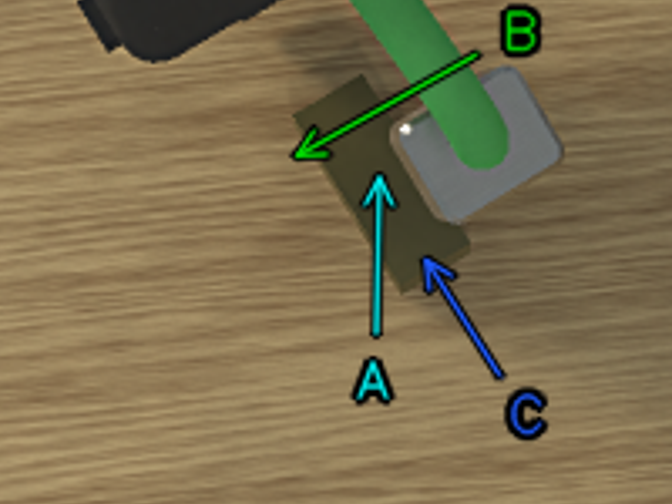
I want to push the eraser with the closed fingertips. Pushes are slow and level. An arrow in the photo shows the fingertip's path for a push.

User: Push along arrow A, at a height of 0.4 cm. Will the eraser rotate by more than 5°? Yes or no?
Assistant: Yes
